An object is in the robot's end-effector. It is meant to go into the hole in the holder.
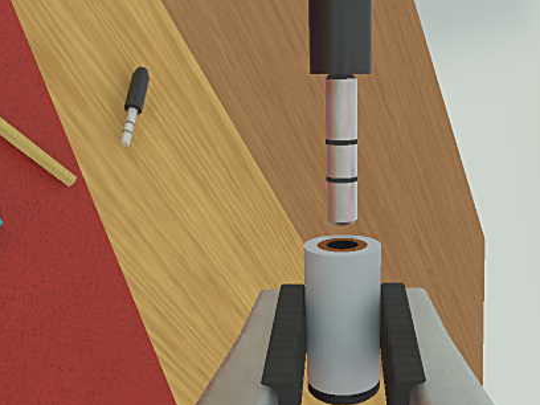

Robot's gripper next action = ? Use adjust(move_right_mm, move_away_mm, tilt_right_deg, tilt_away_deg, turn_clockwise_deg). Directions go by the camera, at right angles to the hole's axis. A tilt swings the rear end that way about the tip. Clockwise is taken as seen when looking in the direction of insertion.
adjust(0.0, 0.0, 0, 0, 0)
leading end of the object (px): [342, 223]
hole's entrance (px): [342, 244]
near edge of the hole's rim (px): [342, 249]
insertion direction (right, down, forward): [0.00, 0.96, 0.28]
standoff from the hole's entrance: 4.8 mm
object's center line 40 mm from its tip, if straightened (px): [340, 19]
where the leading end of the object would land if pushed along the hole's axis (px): [342, 244]
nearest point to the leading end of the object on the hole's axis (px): [342, 223]
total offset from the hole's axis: 0.0 mm
